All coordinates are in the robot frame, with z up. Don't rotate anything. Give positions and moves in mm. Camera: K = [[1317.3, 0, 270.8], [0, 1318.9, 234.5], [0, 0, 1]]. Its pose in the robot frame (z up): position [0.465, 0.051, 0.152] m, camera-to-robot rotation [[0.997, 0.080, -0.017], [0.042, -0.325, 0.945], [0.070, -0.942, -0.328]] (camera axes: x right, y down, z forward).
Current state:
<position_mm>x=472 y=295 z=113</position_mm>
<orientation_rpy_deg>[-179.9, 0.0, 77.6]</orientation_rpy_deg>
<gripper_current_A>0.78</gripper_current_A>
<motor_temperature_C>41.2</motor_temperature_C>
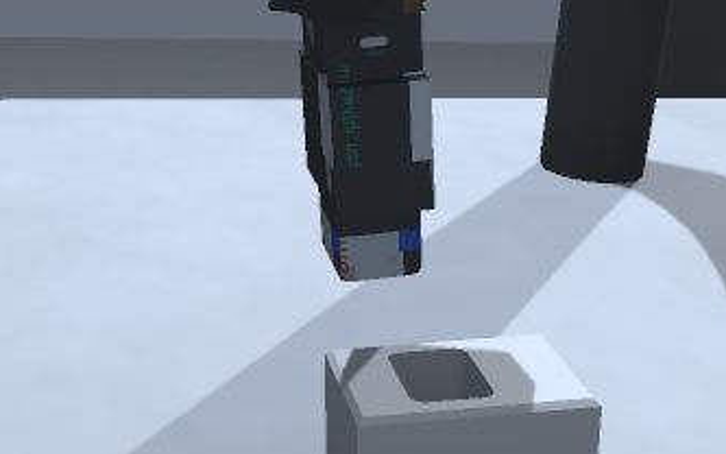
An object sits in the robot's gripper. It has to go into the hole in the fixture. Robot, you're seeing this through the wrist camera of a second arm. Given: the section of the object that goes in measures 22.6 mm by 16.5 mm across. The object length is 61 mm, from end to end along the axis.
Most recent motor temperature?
41.2 C
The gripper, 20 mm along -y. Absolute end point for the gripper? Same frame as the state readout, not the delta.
x=472 y=275 z=113
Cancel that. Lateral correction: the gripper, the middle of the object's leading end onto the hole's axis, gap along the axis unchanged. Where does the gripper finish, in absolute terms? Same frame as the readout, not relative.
x=487 y=299 z=114
